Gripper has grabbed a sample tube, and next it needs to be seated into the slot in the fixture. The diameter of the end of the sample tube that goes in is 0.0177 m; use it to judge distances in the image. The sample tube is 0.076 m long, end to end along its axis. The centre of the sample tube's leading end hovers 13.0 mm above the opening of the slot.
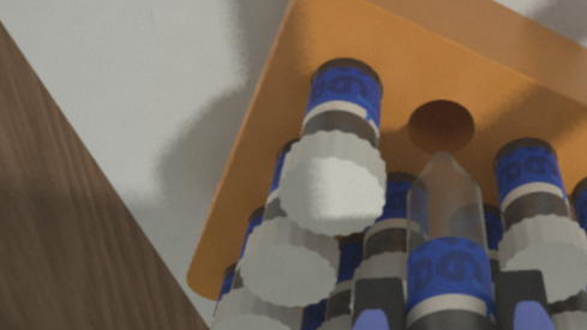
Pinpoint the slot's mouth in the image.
[441, 128]
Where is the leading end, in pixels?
[442, 157]
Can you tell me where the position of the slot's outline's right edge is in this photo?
[474, 126]
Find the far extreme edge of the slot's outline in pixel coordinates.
[442, 155]
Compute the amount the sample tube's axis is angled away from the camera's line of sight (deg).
38°
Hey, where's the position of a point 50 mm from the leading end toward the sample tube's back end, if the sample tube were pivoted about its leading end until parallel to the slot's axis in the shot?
[450, 313]
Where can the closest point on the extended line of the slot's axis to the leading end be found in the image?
[442, 158]
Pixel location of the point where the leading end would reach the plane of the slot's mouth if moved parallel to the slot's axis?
[440, 128]
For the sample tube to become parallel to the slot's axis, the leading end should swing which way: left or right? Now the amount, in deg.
0°
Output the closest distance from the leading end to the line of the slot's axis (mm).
0.2 mm
